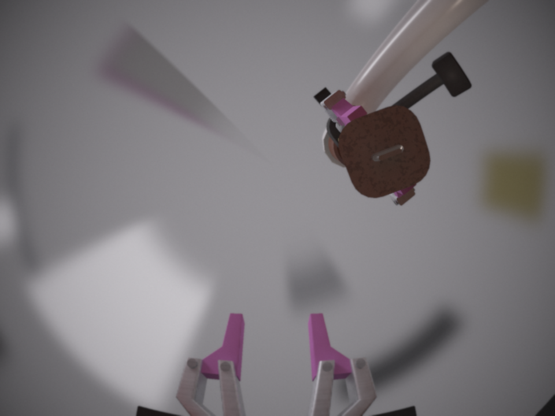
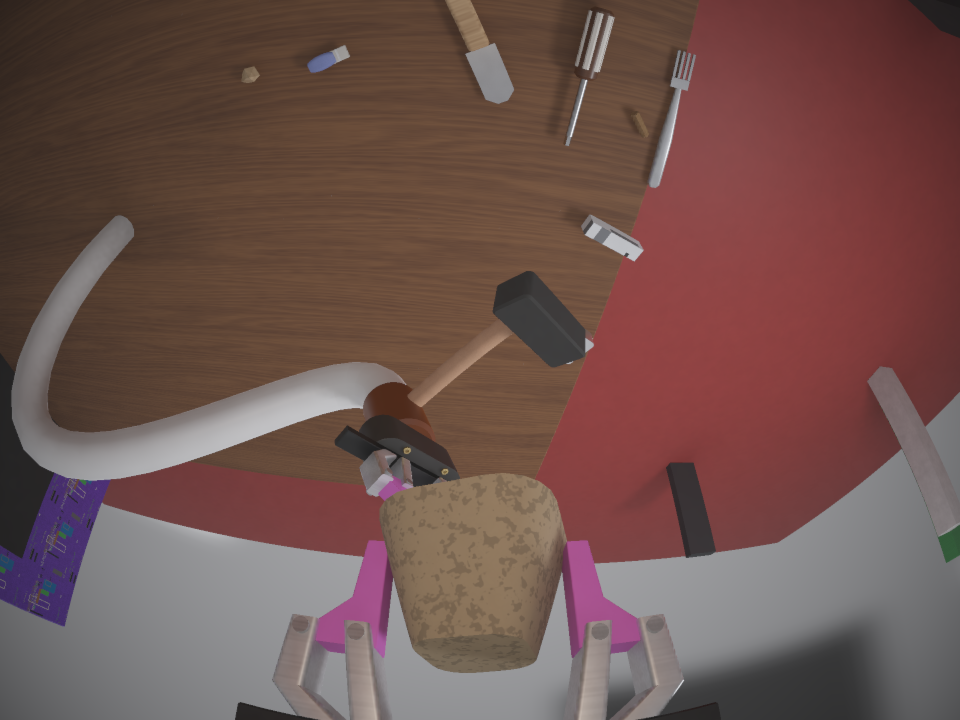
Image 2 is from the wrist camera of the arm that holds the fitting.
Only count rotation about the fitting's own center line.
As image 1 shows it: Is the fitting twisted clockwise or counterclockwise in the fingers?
Clockwise

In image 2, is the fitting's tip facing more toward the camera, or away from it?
Away
